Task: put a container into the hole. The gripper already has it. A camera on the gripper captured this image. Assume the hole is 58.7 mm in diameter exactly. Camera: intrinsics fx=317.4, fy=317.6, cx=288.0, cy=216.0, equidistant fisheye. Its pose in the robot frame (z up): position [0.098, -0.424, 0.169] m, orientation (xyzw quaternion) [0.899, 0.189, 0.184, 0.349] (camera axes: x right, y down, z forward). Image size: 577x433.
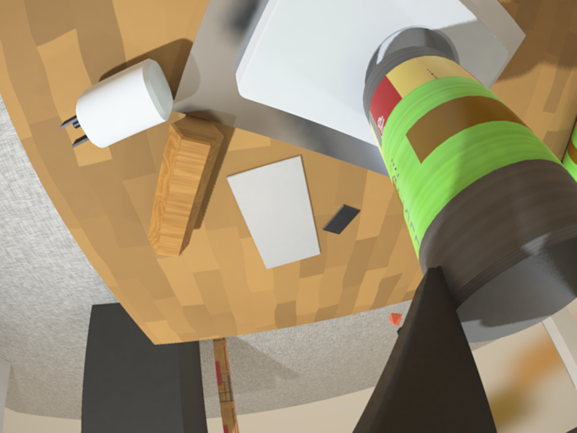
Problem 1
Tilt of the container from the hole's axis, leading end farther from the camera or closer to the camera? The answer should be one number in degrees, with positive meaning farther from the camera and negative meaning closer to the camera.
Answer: 10

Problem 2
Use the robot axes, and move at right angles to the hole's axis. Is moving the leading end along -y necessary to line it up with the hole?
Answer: no

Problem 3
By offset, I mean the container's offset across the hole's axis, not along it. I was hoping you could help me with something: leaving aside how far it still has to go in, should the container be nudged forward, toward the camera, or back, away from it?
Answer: back

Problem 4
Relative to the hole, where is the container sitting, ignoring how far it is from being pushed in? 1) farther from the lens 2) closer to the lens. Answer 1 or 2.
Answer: 2

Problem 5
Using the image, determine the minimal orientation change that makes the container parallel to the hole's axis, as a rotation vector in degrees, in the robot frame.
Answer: [-6, 10, 0]

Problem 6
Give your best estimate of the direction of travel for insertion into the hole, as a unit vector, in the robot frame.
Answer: [0.00, 0.00, -1.00]

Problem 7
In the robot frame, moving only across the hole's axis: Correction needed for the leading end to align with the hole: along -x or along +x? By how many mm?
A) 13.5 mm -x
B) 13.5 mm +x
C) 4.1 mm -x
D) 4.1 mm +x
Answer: D

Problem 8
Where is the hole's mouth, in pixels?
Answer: (415, 78)

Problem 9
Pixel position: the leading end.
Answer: (414, 96)

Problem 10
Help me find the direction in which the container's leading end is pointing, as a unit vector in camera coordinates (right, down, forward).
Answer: [0.00, -0.71, 0.70]

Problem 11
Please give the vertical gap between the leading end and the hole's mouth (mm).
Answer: 12.9

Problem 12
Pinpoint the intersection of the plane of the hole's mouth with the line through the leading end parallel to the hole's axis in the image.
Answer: (402, 86)
